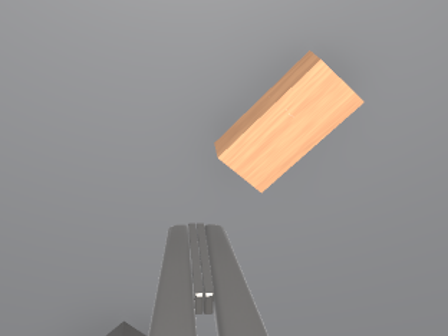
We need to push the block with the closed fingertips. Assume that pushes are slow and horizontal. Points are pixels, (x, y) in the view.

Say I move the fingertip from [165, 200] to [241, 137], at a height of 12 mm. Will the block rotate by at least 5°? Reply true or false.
true
